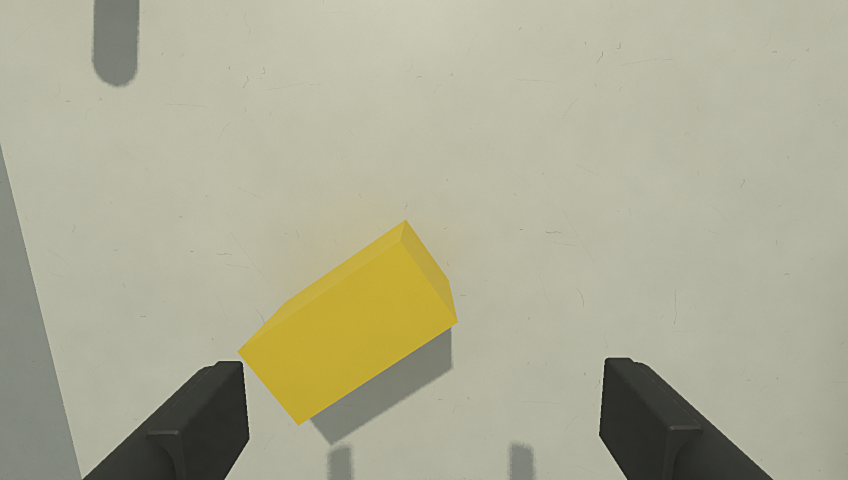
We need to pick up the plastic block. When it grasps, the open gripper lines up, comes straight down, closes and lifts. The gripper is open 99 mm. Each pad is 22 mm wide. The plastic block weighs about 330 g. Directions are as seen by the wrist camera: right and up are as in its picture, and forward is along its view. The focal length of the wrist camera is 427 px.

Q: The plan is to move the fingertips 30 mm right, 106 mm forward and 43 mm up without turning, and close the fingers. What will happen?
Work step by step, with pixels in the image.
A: Open fingertips: [386, 244] and [573, 243]
Their height above the table: 52 mm
Way in: a finger hits the plastic block at [368, 262].
Answer: A finger hits the plastic block on the way in.
